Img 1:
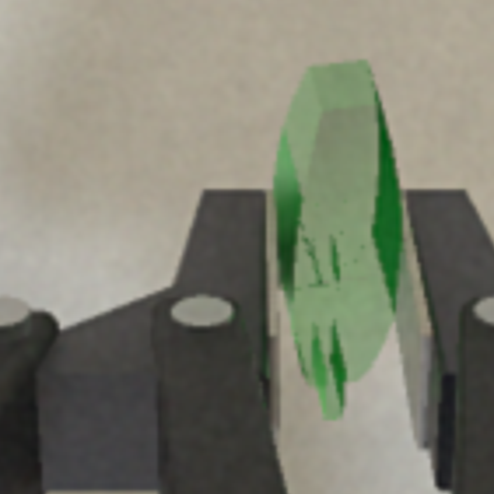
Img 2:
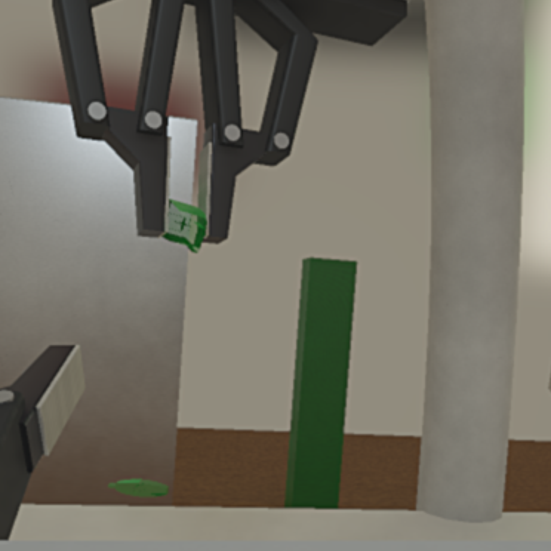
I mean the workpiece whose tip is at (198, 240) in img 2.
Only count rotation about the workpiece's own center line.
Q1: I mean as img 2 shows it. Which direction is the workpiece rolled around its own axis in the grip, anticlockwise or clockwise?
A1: Clockwise
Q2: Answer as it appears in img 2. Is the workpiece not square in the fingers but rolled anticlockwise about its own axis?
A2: No
